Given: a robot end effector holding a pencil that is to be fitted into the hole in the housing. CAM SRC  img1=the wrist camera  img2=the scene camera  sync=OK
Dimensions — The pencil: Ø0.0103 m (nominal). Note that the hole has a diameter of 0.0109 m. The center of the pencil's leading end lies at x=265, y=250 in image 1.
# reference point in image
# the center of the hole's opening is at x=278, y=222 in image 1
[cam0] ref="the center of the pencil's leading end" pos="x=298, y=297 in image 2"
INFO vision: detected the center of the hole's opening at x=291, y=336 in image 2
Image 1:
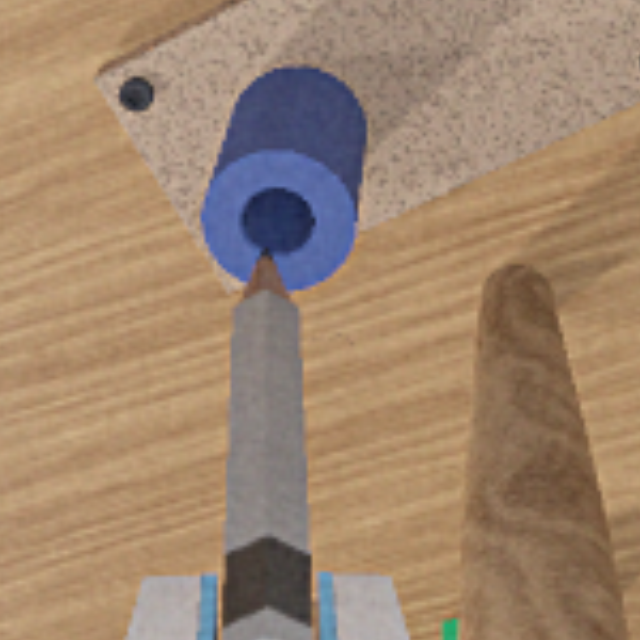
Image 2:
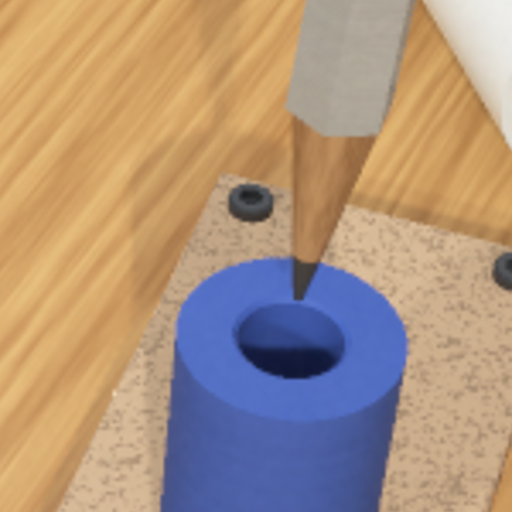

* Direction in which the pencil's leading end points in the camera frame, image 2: [-0.13, 0.75, 0.65]
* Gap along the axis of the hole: 7 mm
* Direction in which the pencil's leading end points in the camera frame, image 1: [0.01, -0.40, 0.92]
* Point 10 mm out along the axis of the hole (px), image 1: x=272, y=252

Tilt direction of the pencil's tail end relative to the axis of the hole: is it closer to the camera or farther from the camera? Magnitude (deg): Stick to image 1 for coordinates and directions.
2° closer

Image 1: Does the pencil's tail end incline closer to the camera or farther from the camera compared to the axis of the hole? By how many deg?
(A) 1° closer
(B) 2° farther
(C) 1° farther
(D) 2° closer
D
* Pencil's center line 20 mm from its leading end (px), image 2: x=333, y=131
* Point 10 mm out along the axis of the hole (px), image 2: x=301, y=263
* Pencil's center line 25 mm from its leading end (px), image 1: x=265, y=331
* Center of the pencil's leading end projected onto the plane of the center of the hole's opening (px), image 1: x=270, y=229

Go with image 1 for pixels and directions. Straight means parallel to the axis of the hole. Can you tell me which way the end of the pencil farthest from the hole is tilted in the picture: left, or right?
Right

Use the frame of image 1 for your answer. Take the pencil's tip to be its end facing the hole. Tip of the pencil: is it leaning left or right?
Left.
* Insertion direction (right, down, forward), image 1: [0.11, -0.41, 0.91]

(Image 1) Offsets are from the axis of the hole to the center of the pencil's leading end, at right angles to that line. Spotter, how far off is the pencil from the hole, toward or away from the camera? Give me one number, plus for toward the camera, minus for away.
-1 mm

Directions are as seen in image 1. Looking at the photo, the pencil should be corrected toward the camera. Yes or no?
Yes
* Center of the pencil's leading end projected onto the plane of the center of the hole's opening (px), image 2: x=291, y=348
